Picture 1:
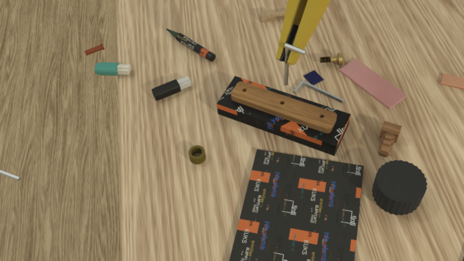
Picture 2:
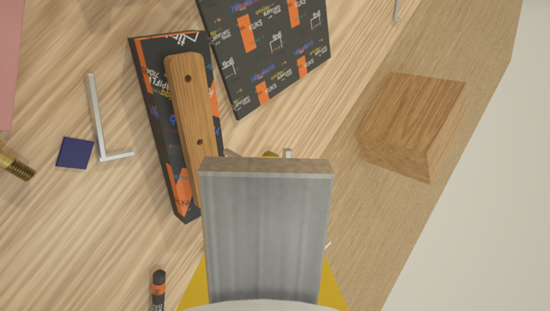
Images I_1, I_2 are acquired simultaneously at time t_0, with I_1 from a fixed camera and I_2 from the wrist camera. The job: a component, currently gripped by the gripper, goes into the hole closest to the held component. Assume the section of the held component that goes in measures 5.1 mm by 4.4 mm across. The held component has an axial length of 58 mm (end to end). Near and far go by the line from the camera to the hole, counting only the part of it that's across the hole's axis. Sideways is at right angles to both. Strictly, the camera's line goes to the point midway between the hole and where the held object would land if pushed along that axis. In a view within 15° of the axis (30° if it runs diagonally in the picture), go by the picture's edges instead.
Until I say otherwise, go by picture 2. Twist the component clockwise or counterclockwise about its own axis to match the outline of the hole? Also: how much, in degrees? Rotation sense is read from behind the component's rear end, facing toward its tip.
Unclear from this view: somewhere between 3° clockwise and 38° counterclockwise. I'd look again from closer, or from another side.
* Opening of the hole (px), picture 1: (282, 102)
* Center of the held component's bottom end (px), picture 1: (285, 84)
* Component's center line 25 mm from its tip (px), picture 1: (286, 67)
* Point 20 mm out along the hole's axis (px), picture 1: (282, 90)
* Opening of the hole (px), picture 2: (199, 142)
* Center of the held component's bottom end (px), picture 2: (225, 151)
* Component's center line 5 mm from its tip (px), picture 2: (230, 153)
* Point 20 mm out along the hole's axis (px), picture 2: (215, 150)
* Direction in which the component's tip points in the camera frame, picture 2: [-0.70, -0.31, 0.65]
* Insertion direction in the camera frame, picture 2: [-0.71, -0.32, 0.63]
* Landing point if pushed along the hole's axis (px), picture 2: (199, 137)
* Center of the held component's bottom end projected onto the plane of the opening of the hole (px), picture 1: (285, 103)
